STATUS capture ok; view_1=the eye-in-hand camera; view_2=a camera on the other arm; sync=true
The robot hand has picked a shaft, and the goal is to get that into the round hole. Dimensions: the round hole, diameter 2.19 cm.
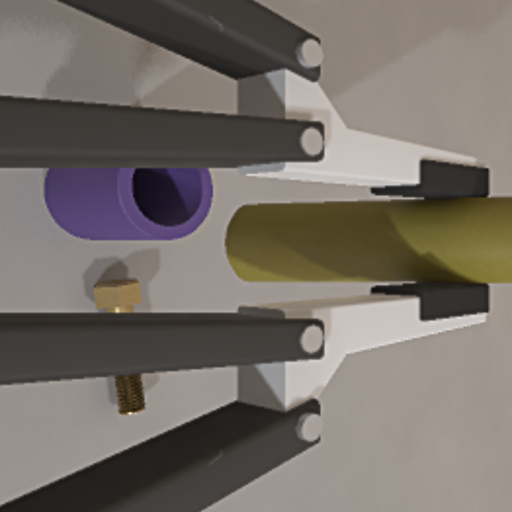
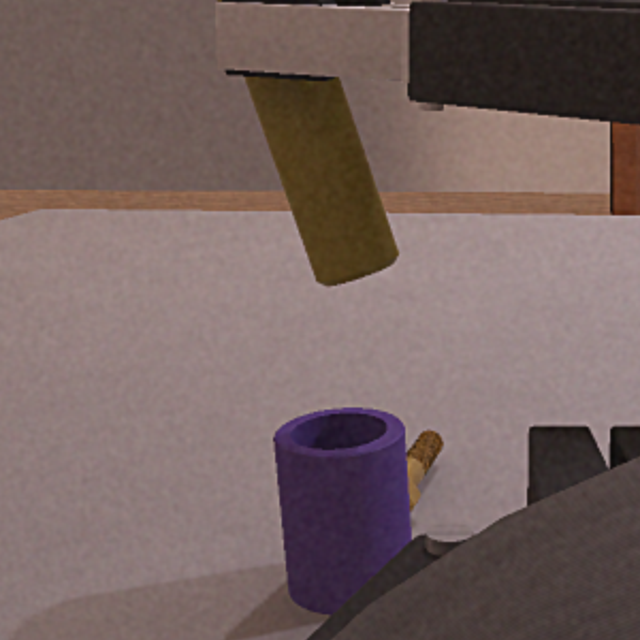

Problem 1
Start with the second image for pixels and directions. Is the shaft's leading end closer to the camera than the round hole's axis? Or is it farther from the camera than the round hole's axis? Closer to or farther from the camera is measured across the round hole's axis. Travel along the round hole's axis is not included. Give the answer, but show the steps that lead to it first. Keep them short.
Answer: The second image: leading end at (360, 274), round hole at (339, 430)
The first image: leading end at (245, 243), round hole at (168, 188)
Let g be the gap along the axis, d the offset away from the second image's camera, and s the offset to the right in the second image
s ≈ 7.5 mm
In the second image it looks 35.1 mm out along the axis: 0.93 g + 0.37 d - 0.01 s = 35.1
In the first image it looks 15.4 mm across the axis (down is positive): 0.93 d + 0.37 s = 15.4
Solving: g = 32.4 mm, d = 13.6 mm
So: Farther
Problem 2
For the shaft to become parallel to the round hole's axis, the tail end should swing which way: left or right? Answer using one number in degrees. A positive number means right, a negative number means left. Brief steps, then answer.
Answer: Leading end at (360, 274)
30 mm back along its center line: (317, 149)
If it were straight, that would be at (350, 143)
The difference has a component of 34.3 px left
At about 4.47 px/mm, that's 34.3 / 4.47 = 7.7 mm
Its tail end leans asin(7.7 / 30) = 15° that way, so its leading end points right
So: 15
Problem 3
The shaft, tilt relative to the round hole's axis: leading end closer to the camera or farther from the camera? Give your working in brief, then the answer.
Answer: If it were straight, the shaft would be seen about 77° from end-on
It's seen about 84° from end-on
Its tail end leans 84 - 77 = 7° farther from the camera, so its leading end points closer to the camera
So: Closer
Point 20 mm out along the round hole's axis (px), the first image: (214, 185)
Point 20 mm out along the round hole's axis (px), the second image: (332, 345)
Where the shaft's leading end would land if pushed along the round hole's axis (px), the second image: (369, 406)
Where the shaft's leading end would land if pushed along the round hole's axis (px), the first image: (168, 242)
